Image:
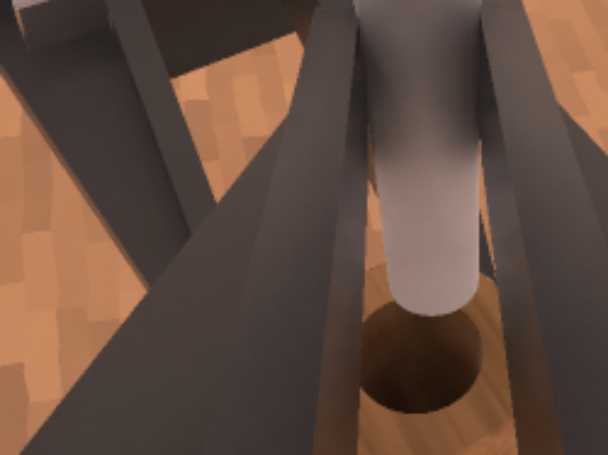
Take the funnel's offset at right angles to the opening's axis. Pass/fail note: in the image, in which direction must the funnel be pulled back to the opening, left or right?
Left
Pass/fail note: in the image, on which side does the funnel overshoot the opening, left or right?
Right
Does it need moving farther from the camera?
No.
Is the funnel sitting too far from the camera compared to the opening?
Yes
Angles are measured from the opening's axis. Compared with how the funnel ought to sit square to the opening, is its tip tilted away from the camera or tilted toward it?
Toward it
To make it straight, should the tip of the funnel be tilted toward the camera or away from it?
The tip should be tilted 8° away from the camera.
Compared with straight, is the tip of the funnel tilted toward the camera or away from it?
The tip is tilted 8° toward the camera.
